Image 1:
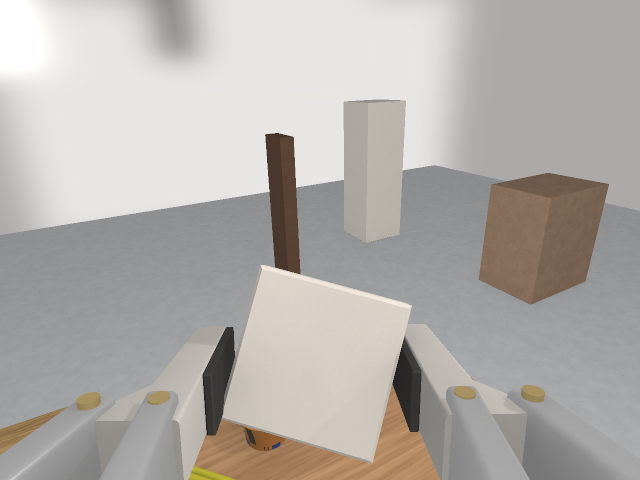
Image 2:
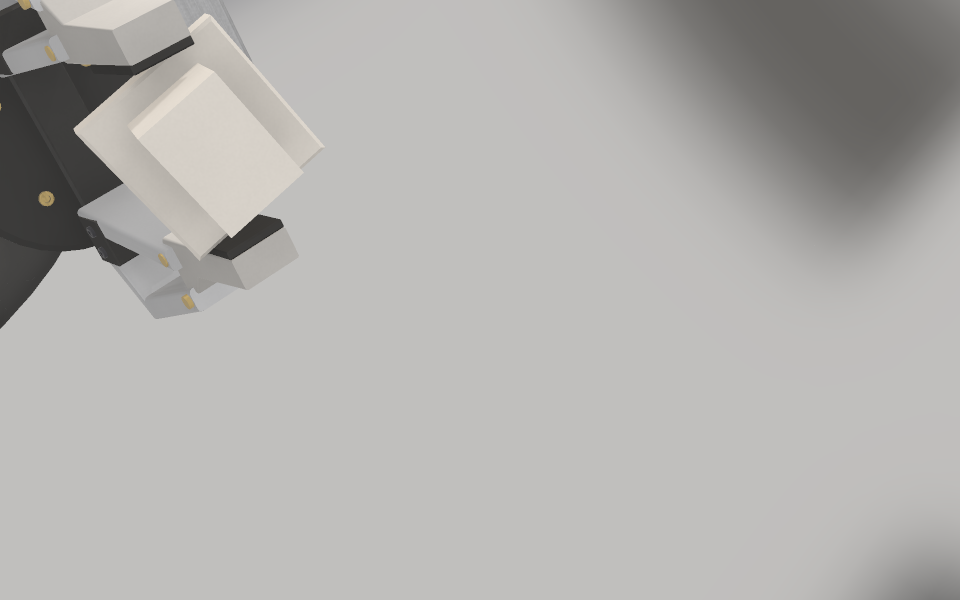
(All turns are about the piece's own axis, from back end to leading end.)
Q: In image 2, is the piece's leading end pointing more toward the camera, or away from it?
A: toward
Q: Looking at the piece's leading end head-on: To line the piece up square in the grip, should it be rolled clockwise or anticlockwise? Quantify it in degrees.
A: clockwise, 16°
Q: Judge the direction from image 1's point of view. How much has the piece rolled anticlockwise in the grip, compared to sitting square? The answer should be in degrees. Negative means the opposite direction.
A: -16
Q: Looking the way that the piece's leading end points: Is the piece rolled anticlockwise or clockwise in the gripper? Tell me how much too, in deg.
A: clockwise, 16°
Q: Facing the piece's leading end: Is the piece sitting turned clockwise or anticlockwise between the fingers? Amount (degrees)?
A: anticlockwise, 16°
